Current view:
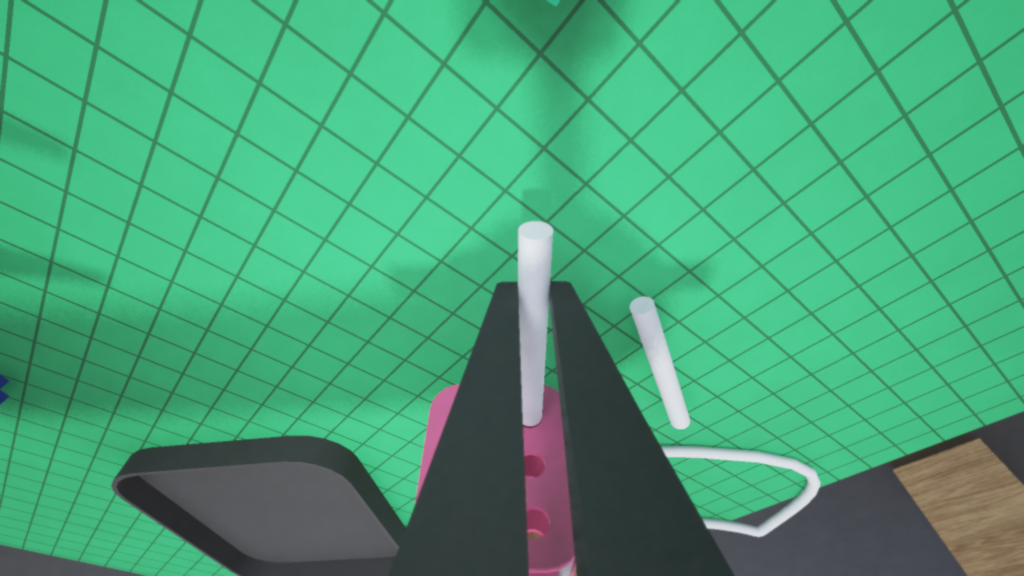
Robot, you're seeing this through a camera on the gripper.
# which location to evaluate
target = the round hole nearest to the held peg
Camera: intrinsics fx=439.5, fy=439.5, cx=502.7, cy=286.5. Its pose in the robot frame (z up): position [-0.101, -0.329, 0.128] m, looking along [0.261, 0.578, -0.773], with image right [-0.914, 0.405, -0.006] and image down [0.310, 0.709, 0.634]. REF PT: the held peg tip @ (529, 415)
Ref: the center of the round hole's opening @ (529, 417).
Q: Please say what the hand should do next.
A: It's lined up and straight, so slide it straight in.
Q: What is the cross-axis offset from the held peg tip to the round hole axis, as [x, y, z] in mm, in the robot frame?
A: [0.2, -0.1, -0.1]
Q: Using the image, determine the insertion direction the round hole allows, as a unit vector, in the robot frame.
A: [0.39, 0.92, 0.00]
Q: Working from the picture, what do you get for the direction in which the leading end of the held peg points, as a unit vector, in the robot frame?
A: [0.39, 0.92, 0.00]
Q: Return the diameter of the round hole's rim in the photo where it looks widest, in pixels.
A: 26 px
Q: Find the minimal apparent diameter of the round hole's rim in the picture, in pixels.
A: 22 px
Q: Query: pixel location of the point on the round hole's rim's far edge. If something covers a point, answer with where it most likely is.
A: (529, 406)
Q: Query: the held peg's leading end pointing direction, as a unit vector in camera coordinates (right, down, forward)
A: [0.02, 0.77, 0.63]
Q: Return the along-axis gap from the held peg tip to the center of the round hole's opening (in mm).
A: 1.1 mm
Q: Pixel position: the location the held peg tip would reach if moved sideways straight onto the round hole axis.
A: (529, 415)
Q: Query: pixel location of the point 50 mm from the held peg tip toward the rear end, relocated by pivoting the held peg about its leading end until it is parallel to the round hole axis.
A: (533, 318)
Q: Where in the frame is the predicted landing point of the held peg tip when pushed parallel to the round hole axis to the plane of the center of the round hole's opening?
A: (529, 417)
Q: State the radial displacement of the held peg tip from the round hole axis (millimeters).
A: 0.2 mm
